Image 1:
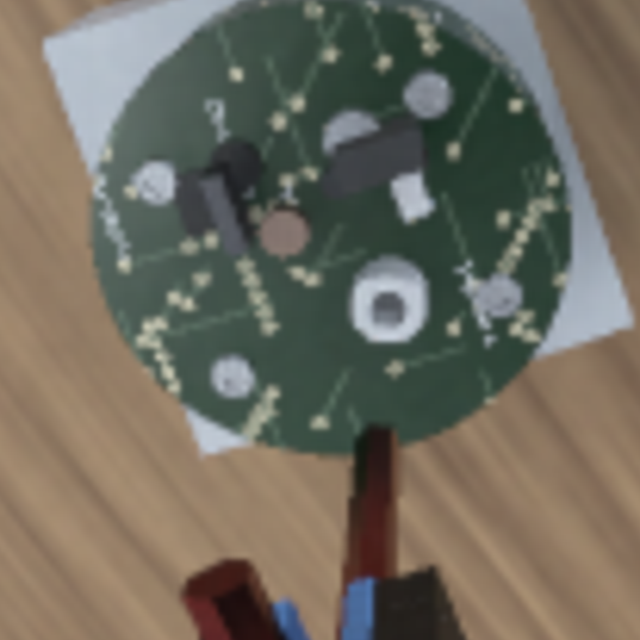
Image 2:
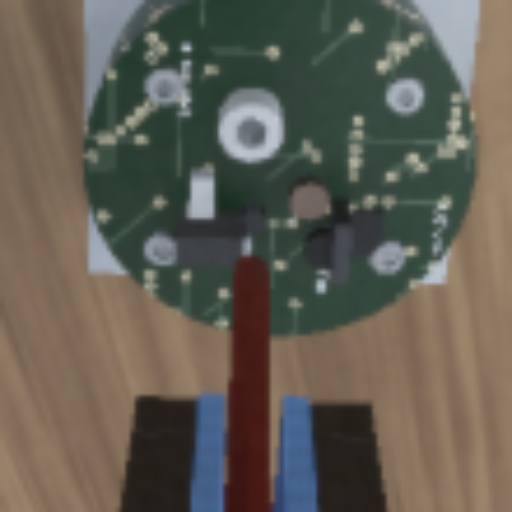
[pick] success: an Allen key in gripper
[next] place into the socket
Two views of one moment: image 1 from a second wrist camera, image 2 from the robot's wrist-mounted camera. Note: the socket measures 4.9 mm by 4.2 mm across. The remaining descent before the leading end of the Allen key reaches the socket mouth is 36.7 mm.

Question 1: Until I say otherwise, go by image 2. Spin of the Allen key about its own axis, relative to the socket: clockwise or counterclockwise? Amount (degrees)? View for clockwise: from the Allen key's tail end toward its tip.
Hard to tell from this view: probably between 33 degrees clockwise and 6 degrees counterclockwise. A closer look or another angle would help.
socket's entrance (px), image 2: (251, 133)
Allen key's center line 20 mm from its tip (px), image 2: (249, 377)
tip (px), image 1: (378, 440)
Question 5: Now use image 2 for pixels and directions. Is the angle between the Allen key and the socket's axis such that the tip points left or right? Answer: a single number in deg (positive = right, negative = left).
0
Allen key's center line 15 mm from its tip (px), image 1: (373, 514)
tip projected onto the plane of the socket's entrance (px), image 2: (251, 133)
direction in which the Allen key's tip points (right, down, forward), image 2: [0.02, -0.32, 0.95]
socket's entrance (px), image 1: (387, 309)
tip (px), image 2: (251, 268)
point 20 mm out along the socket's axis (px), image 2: (251, 199)
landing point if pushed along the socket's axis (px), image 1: (388, 309)
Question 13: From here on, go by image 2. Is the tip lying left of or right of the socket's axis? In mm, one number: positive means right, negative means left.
0
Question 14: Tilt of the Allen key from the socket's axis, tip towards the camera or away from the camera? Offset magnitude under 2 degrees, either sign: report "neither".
neither
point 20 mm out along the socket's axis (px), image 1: (382, 373)
